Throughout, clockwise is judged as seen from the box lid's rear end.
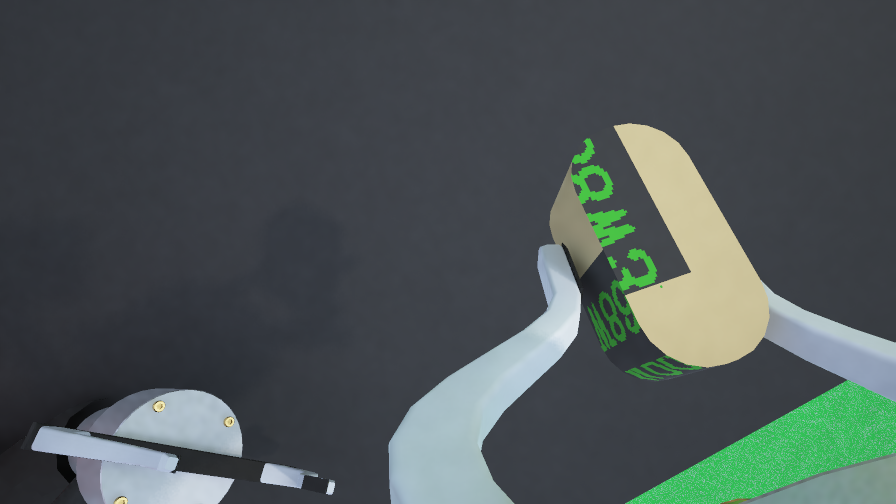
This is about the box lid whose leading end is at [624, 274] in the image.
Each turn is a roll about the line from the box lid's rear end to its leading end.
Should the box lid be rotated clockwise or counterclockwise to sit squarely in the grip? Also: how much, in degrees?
19° clockwise
